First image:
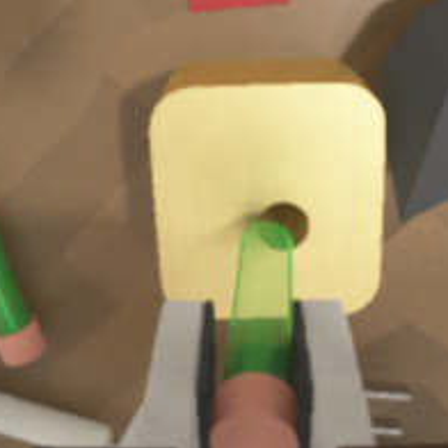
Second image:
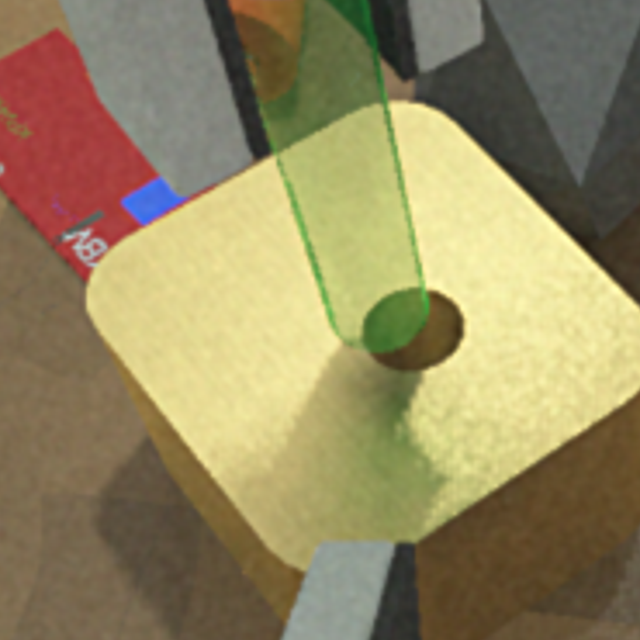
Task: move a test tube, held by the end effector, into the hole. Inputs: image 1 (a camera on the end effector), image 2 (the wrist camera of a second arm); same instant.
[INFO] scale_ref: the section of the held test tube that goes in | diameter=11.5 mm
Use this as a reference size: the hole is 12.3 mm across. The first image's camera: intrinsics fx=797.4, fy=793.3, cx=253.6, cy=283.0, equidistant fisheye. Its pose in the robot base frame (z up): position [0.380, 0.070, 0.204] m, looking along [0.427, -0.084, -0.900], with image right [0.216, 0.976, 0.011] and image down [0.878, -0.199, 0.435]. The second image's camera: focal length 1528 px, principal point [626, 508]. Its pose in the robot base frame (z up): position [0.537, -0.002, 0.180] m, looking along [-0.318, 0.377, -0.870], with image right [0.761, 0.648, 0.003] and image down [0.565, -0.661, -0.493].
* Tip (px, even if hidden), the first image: [266, 242]
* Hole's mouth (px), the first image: [283, 226]
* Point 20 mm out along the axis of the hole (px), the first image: [287, 262]
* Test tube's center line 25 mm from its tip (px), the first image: [262, 301]
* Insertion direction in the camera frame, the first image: [-0.01, -0.44, 0.90]
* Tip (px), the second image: [379, 312]
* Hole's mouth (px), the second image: [413, 329]
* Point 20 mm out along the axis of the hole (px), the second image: [391, 217]
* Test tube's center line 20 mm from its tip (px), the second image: [352, 209]
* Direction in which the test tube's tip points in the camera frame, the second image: [-0.01, 0.40, 0.91]
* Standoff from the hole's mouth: 0.73 cm
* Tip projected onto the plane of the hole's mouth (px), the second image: [388, 350]
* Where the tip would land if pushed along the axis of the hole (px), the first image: [265, 229]
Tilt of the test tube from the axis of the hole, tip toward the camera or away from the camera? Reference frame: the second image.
Away
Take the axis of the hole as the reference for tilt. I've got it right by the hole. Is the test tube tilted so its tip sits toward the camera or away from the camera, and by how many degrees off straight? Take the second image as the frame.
Tip away from the camera, 5.6°
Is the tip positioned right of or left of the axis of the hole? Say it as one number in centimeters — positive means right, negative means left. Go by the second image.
-0.34
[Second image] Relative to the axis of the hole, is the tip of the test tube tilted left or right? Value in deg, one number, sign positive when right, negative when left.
1.0
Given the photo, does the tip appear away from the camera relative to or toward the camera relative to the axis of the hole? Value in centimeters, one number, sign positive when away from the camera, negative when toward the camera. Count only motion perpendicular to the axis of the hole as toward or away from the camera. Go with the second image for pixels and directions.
-0.24
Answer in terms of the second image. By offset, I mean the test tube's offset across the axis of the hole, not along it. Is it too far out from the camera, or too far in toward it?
Too far in toward the camera, 2.4 mm.
